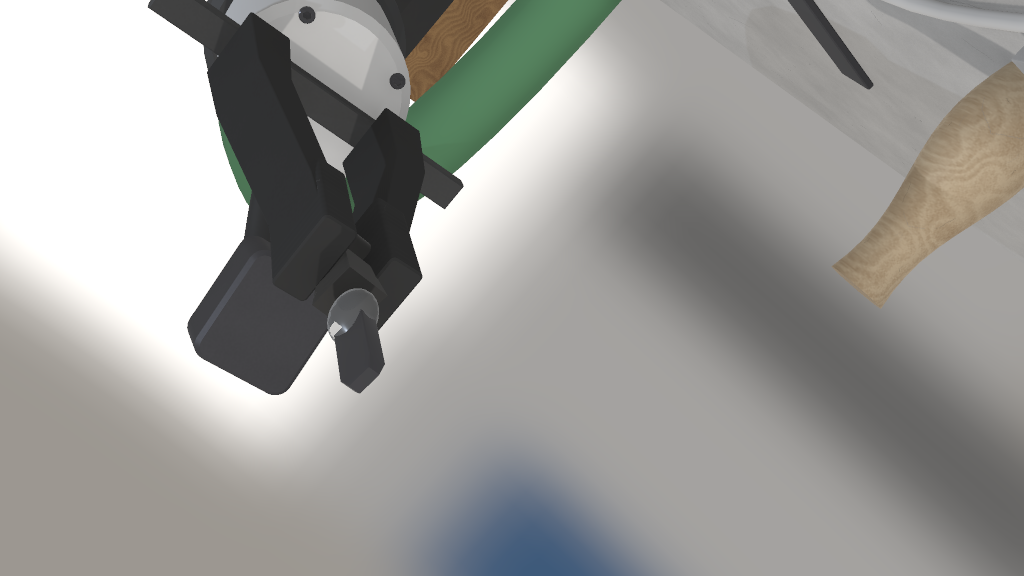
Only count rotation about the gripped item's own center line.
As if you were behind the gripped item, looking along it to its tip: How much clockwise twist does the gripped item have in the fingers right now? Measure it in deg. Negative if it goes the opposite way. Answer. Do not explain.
-6

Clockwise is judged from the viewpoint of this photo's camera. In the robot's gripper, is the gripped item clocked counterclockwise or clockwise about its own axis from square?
clockwise

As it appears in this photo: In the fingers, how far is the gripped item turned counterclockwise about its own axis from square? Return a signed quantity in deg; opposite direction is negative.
-6

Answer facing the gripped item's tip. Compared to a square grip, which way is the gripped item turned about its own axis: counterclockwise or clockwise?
clockwise
